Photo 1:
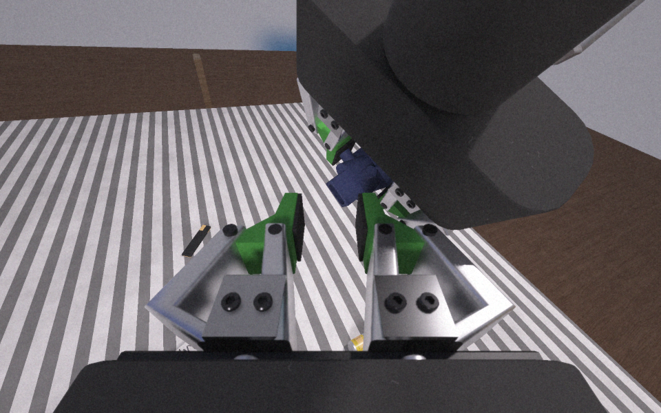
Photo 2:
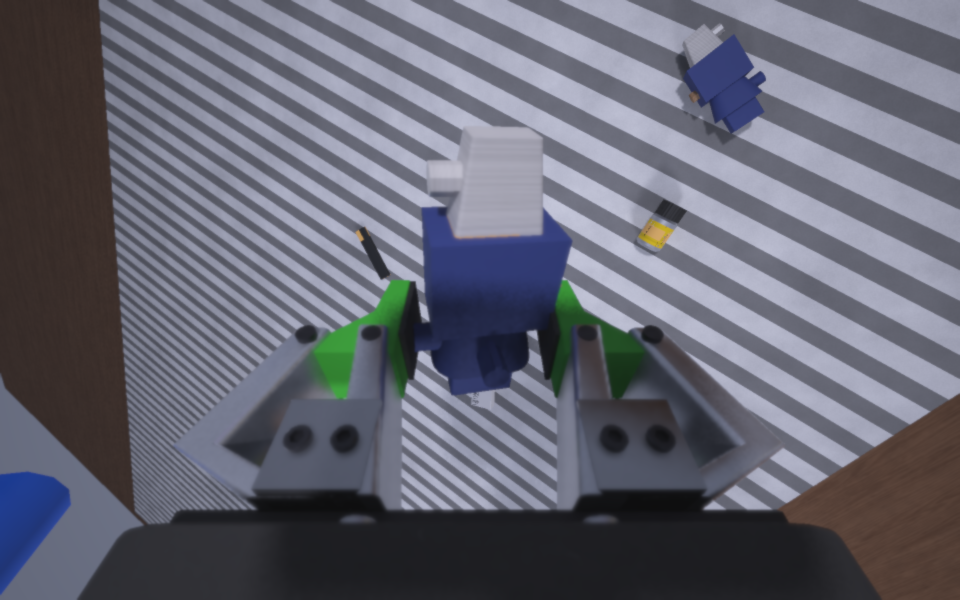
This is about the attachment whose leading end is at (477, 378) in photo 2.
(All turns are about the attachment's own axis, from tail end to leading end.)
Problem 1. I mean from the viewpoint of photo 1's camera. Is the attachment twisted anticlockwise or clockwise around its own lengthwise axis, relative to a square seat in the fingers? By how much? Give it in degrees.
13 degrees clockwise
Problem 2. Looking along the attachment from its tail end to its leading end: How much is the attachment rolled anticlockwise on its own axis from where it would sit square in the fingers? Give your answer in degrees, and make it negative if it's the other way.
13
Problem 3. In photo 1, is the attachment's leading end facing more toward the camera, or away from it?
toward
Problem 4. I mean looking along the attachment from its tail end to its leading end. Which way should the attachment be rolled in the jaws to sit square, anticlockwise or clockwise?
clockwise
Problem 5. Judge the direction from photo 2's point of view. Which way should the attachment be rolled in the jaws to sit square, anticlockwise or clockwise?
clockwise
